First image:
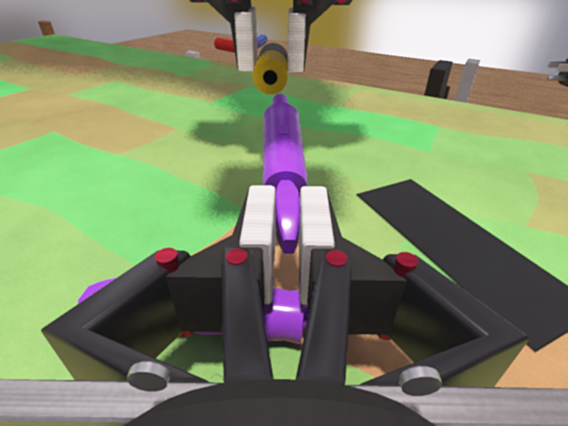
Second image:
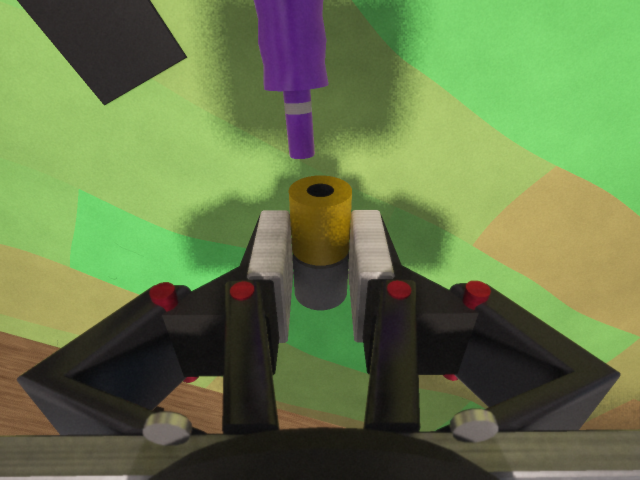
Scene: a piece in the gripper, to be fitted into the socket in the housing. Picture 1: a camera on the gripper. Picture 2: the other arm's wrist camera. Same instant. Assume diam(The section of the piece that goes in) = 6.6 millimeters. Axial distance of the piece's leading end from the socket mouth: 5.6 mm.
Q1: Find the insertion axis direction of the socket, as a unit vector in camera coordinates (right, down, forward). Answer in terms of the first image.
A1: [0.01, -0.59, 0.81]
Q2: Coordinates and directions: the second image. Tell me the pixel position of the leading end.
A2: (302, 155)
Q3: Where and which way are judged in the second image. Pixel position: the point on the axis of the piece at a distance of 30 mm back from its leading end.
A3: (291, 24)
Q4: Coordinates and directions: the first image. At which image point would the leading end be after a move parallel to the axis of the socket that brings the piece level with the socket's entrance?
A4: (280, 95)
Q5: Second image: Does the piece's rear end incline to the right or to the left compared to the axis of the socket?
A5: left
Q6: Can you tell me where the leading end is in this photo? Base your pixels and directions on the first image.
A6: (280, 99)
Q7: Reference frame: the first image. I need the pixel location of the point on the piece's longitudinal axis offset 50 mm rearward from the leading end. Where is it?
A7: (284, 167)
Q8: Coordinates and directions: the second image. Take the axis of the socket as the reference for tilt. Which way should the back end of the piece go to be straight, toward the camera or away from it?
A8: Toward the camera, by 9°.
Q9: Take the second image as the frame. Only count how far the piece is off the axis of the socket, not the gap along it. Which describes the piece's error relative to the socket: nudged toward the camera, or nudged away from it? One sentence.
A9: It's nudged away from the camera.
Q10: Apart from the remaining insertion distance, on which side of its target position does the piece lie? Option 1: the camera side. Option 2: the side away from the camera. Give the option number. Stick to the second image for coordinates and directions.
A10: 2
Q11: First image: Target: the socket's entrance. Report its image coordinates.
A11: (270, 77)
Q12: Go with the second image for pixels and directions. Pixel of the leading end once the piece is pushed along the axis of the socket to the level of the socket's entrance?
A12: (302, 174)
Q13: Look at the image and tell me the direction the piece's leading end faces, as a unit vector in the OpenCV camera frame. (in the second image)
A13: [0.06, 0.89, 0.45]
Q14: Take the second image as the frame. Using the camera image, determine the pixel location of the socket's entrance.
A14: (320, 190)
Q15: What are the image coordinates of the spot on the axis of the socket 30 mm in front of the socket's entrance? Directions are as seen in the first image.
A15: (266, 100)
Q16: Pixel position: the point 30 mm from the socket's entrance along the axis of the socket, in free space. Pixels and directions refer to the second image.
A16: (319, 62)
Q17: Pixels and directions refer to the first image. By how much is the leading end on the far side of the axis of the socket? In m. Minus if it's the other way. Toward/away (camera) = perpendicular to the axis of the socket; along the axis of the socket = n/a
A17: 0.0077
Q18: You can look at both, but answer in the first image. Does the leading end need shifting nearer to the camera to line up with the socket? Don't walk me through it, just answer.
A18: yes
